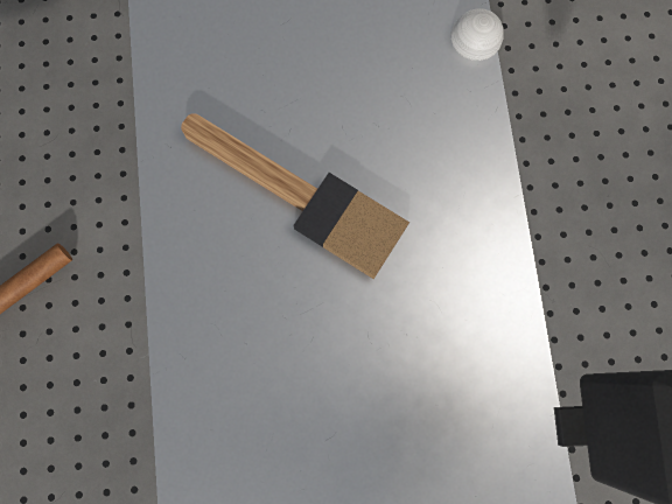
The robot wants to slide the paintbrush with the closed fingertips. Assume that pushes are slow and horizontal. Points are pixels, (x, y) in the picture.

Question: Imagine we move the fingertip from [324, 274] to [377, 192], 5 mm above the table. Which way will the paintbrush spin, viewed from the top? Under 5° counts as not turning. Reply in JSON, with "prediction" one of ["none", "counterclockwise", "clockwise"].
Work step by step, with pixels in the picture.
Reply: In the picture, it goes mostly up.
The center of mass is at [309, 199].
The push's line passes right of the center of mass.
Pushing up, right of the center of mass, turns it counterclockwise.
Answer: {"prediction": "counterclockwise"}
